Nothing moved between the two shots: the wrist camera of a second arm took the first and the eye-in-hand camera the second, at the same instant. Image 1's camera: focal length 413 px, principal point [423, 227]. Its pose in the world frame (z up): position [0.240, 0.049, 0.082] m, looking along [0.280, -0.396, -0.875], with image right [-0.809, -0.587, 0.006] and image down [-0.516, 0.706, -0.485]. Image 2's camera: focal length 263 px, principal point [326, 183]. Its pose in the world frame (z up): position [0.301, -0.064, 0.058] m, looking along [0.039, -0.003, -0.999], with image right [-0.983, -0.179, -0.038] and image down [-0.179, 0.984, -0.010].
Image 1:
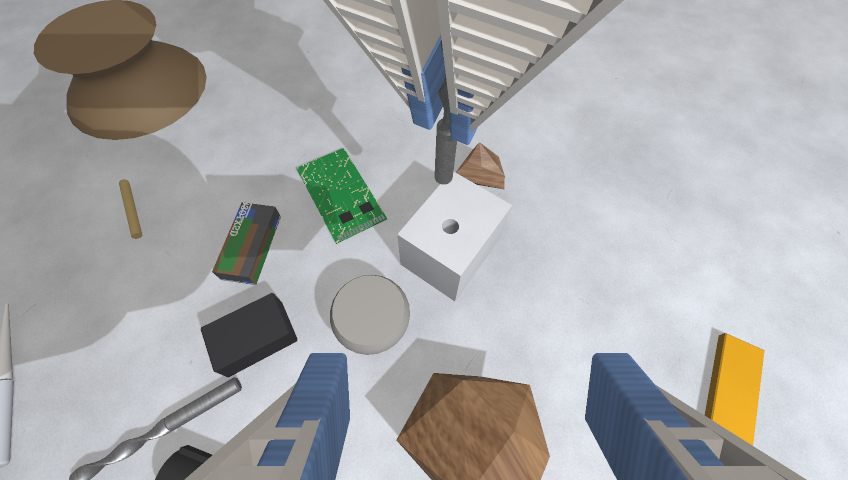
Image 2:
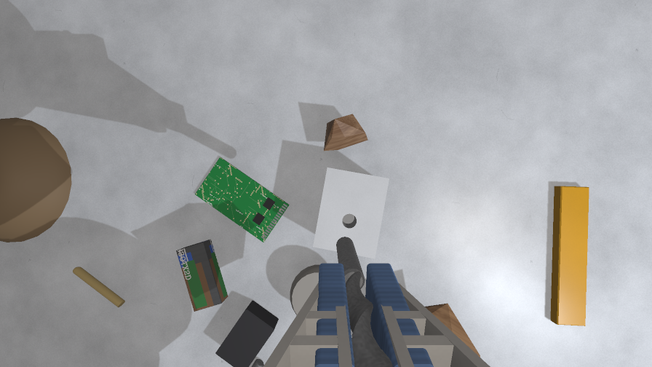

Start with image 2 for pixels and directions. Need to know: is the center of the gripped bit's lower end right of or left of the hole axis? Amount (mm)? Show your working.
Leading end at [344, 244], hole at [349, 221]
Gap along the axis ≈ 45.9 mm
Pushed straight in, it lands at [342, 228]
Its miss has a component of 7.1 px left
Scale that way ≈ 1.62 px/mm
Offset = 7.1 / 1.62 = 4.4 mm
=> left, 4.4 mm
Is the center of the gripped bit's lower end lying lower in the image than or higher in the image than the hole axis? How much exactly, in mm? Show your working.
Leading end at [344, 244], hole at [349, 221]
Gap along the axis ≈ 45.9 mm
Pushed straight in, it lands at [342, 228]
Its miss has a component of 7.2 px down in the image
Scale that way ≈ 1.62 px/mm
Offset = 7.2 / 1.62 = 4.4 mm
=> lower, 4.4 mm
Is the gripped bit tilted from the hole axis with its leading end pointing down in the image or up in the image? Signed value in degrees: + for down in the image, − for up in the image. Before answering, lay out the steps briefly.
Leading end at [344, 244]
50 mm back along its center line: [358, 307]
If it were straight, that would be at [351, 288]
The difference has a component of 19.5 px down in the image
At about 3.92 px/mm, that's 19.5 / 3.92 = 5.0 mm
Its back end leans asin(5.0 / 50) = 6° that way, so its leading end points up in the image
=> -6
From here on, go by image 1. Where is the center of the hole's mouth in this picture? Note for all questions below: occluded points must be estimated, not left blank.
[450, 226]
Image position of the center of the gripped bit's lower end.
[443, 177]
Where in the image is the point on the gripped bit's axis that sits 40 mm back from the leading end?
[448, 117]
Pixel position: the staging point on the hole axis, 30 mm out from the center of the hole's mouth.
[454, 194]
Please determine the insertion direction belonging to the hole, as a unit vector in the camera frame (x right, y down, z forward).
[-0.01, 0.48, 0.87]
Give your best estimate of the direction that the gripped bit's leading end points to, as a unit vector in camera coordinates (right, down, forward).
[0.00, 0.39, 0.92]
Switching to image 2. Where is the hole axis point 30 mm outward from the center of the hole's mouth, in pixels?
[352, 228]
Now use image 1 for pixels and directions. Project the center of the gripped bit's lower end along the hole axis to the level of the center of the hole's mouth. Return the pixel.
[439, 229]
